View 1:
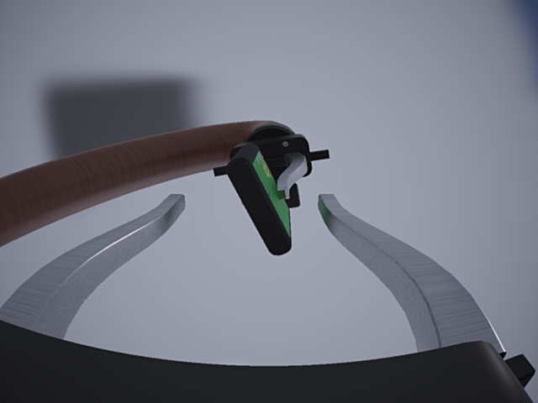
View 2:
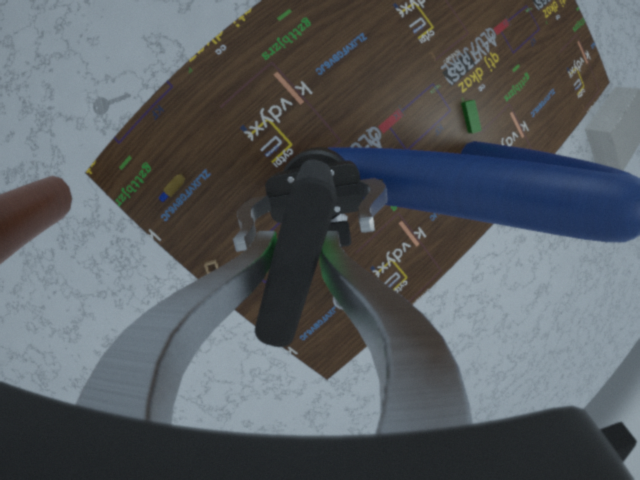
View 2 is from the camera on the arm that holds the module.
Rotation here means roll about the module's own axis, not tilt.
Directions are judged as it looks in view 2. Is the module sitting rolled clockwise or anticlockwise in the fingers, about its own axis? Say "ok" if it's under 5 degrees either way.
clockwise

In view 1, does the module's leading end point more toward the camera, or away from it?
toward
